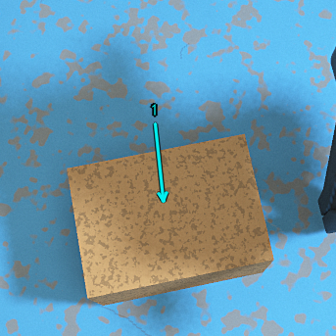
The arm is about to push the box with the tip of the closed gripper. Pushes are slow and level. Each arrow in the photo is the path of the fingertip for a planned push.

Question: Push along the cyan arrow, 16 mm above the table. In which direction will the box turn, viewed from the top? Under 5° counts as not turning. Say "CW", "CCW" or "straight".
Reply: straight
